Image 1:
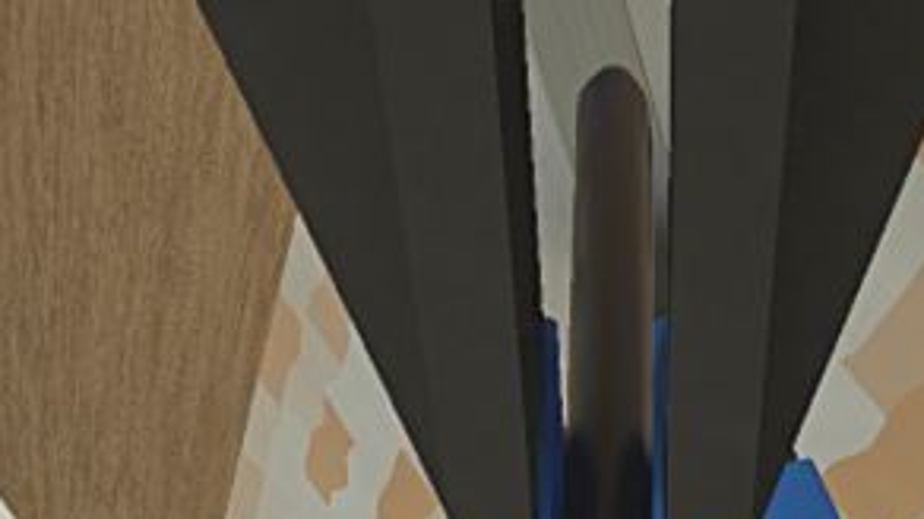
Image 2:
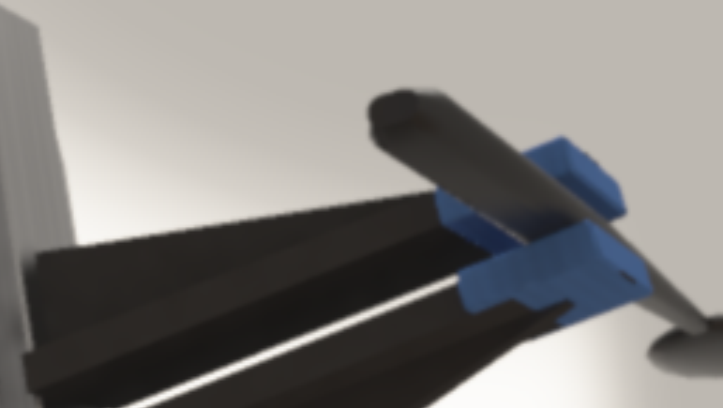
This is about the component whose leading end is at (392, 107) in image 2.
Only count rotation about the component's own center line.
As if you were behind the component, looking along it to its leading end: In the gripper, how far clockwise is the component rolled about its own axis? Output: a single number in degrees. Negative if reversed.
-6.9

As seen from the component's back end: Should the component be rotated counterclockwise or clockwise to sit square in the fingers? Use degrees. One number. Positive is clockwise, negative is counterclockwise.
6.9

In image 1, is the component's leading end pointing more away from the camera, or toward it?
Away

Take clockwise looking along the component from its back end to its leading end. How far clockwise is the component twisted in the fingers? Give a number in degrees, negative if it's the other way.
-6.9

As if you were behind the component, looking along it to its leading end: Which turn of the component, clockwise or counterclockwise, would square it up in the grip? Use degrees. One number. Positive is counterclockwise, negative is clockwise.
-6.9
